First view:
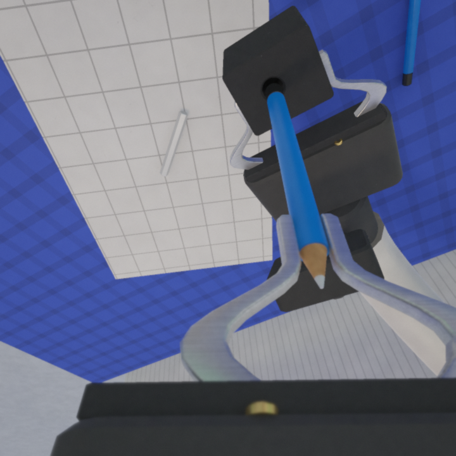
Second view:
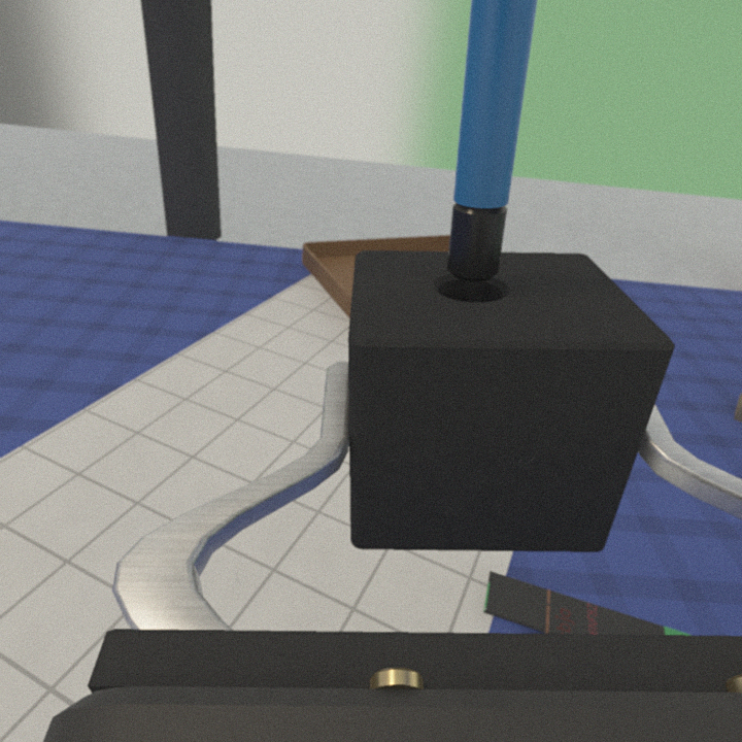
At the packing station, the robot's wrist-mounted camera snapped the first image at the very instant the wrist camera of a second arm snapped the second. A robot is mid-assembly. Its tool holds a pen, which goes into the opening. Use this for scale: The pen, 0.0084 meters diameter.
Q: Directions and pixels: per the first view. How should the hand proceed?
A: It's lined up and straight, so guide it straight in.

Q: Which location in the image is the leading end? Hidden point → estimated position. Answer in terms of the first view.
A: (273, 90)

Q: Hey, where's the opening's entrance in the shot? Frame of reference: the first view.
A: (273, 89)

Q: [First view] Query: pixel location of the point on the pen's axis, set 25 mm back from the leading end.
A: (278, 112)

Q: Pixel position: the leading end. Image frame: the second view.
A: (472, 274)

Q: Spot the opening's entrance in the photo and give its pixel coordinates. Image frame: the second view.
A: (470, 286)

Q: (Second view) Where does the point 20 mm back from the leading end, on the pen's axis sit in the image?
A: (487, 145)

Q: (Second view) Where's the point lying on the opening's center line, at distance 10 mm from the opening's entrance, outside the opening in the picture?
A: (477, 228)

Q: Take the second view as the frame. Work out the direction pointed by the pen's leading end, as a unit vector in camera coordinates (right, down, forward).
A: [-0.01, 0.85, 0.52]

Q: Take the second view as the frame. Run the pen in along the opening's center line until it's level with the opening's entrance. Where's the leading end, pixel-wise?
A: (470, 286)

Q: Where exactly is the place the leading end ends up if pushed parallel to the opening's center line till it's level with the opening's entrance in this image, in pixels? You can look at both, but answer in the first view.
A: (273, 89)

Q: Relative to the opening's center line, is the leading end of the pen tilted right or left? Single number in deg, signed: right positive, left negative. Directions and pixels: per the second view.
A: 0

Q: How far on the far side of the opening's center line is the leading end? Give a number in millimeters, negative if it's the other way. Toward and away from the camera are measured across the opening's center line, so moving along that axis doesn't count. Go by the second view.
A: 0
